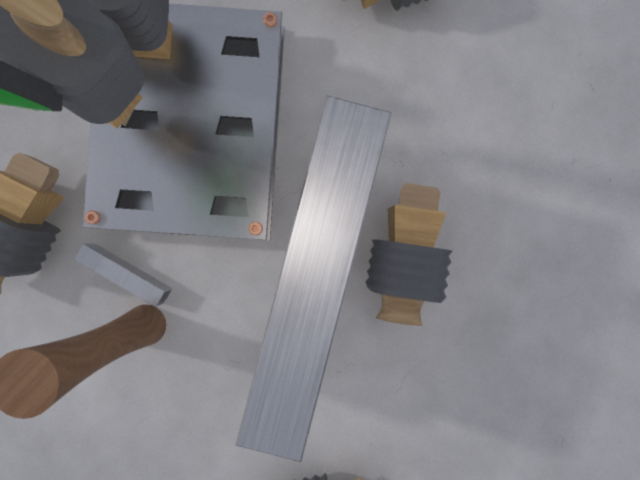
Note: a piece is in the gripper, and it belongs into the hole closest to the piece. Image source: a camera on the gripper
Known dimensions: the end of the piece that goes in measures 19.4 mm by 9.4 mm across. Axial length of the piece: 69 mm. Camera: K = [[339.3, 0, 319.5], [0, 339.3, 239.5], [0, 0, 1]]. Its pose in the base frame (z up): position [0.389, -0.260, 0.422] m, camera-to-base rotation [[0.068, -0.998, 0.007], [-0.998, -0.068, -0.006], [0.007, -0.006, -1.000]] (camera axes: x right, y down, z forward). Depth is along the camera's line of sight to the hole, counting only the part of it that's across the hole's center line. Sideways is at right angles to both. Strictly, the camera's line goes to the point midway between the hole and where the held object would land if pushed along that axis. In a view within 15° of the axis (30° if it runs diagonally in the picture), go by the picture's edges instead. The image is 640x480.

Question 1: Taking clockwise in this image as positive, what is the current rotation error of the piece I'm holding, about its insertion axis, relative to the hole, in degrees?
+29.4°
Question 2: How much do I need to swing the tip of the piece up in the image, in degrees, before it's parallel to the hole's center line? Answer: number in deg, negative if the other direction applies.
9.8
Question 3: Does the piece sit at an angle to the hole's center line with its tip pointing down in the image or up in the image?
Down
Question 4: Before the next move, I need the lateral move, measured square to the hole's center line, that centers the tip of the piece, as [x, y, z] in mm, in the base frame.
[-0.3, -5.4, 0.0]
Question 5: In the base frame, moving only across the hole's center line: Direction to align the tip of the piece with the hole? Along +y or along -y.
-y
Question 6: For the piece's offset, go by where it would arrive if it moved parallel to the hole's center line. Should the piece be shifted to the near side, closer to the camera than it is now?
Yes
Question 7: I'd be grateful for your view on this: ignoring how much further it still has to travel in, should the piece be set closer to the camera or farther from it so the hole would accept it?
closer
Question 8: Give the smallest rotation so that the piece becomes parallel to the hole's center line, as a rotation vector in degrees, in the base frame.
[-12, -4, 0]
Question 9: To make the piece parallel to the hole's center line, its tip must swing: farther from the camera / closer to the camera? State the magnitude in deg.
8.1° closer
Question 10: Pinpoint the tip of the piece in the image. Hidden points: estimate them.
(114, 108)
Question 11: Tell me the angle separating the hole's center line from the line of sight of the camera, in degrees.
32.3
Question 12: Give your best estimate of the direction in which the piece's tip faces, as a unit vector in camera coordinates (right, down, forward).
[-0.22, 0.07, 0.97]
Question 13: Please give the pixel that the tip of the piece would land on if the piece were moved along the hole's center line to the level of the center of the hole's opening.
(130, 118)
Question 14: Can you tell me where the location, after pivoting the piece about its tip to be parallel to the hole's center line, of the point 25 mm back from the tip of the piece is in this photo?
(76, 83)
